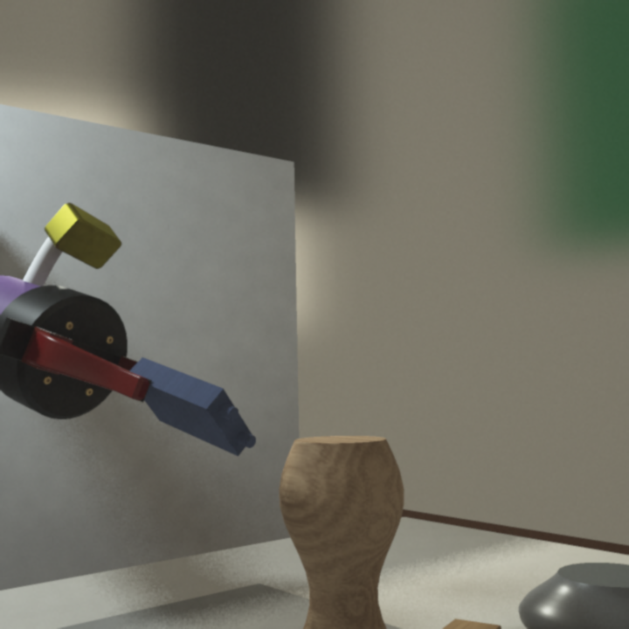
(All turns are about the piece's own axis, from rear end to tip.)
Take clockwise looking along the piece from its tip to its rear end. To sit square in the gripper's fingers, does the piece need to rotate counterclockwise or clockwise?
Counterclockwise
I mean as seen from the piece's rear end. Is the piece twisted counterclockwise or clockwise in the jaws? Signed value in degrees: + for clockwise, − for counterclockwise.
-27.7
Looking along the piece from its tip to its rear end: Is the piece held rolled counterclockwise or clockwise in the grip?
Clockwise
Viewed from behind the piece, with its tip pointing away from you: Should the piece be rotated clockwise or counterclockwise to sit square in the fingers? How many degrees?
Clockwise, 27.7°
